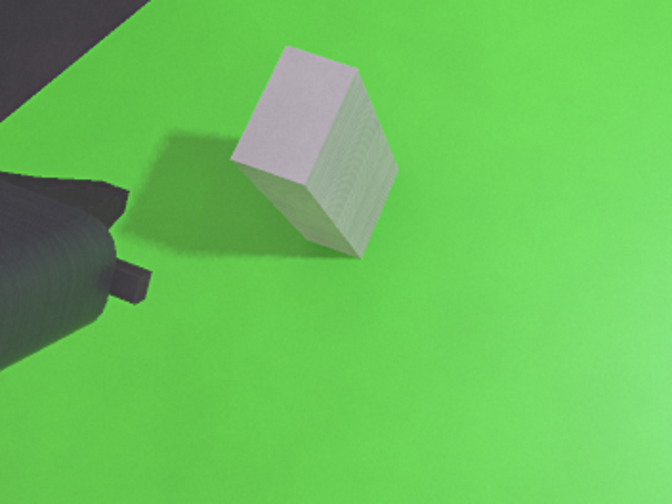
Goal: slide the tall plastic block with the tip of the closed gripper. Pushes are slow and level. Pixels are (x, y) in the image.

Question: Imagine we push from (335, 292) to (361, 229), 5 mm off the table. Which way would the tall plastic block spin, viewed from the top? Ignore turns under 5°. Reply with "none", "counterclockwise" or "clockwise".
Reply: counterclockwise
